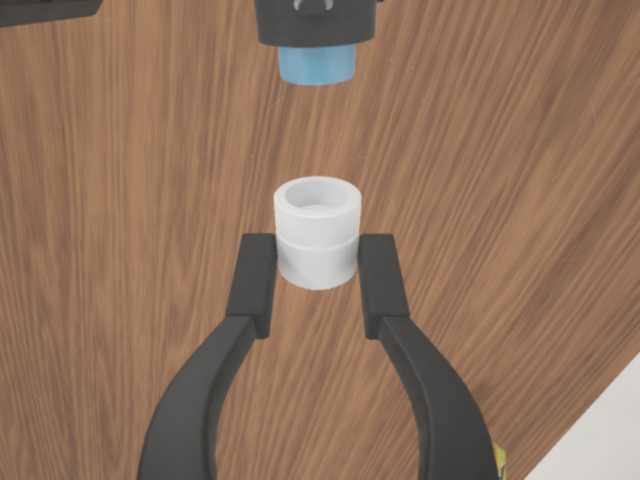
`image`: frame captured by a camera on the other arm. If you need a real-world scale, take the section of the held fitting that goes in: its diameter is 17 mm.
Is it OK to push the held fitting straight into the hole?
Not yet. Move the held fitting 2.7 mm closer to the camera. Then slide it straight in.
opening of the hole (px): (317, 194)
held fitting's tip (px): (317, 75)
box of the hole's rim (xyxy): [284, 180, 350, 210]
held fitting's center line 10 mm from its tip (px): (316, 26)
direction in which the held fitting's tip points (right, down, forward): [0.04, 0.82, 0.58]
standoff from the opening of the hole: 28.9 mm
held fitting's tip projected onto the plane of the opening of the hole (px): (317, 189)
